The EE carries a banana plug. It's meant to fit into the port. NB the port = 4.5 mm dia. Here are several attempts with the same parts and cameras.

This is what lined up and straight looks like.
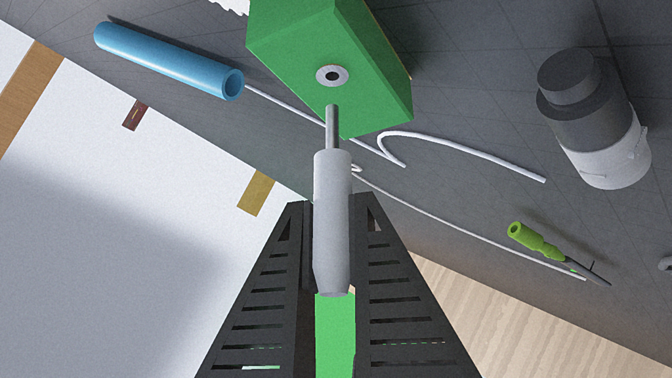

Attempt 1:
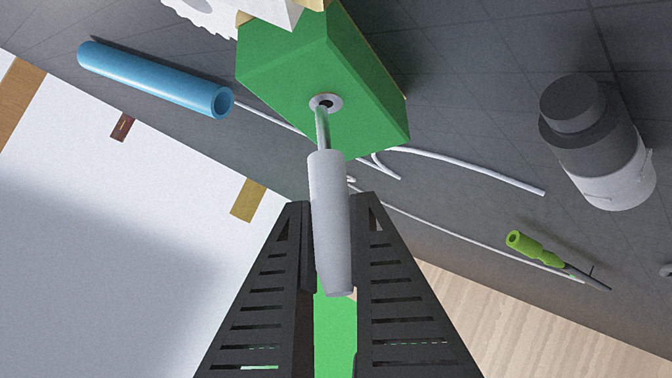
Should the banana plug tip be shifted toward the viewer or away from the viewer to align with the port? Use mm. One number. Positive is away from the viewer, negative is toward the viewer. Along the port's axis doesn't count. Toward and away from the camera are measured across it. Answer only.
-0.5
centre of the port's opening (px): (326, 104)

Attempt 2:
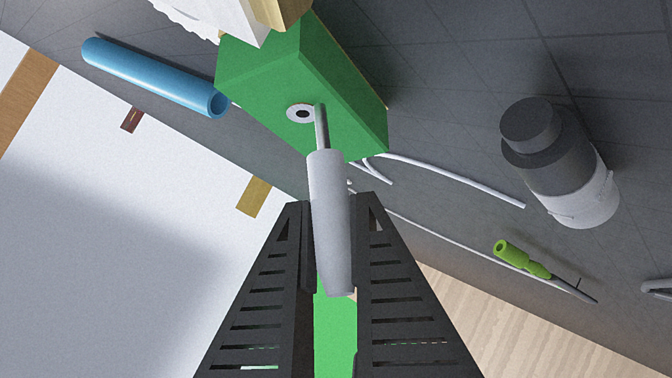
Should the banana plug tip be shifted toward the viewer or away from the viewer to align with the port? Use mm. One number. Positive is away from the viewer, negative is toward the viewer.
6.2
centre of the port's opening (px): (302, 113)

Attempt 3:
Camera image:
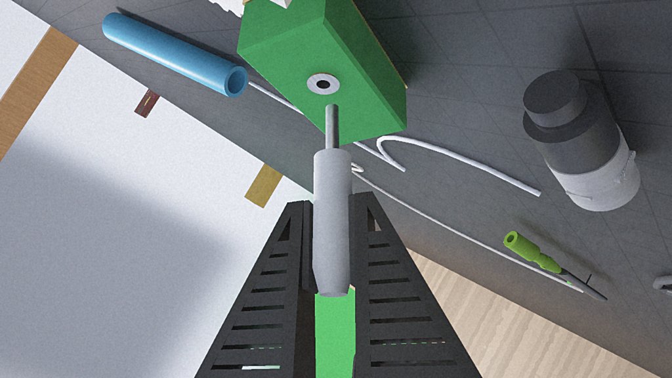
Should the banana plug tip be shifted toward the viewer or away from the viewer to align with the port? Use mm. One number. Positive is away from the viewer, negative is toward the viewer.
1.4
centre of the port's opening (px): (323, 84)

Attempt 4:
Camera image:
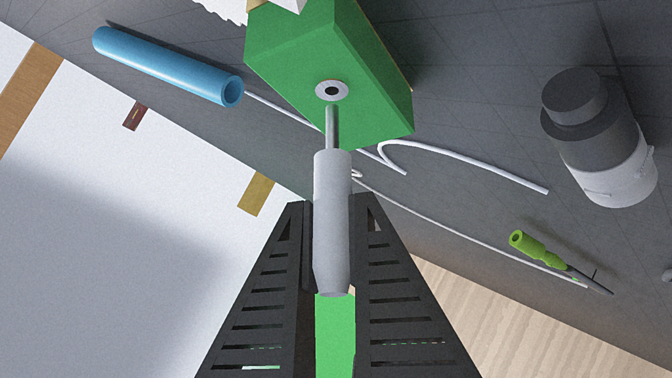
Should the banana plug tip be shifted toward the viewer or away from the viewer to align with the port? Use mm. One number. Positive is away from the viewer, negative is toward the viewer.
-0.1
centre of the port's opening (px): (331, 90)

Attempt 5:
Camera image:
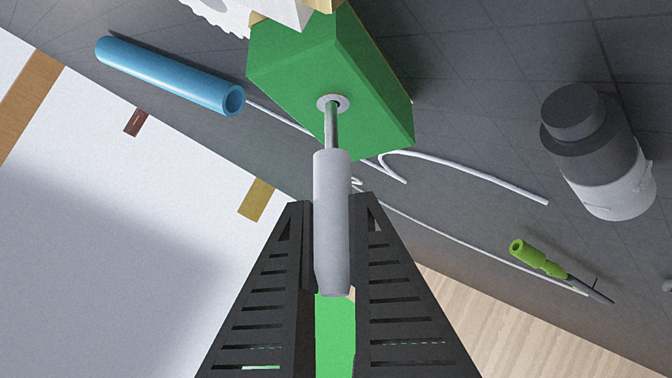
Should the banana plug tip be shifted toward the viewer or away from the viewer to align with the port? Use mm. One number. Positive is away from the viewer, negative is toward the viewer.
4.0
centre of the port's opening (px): (333, 104)
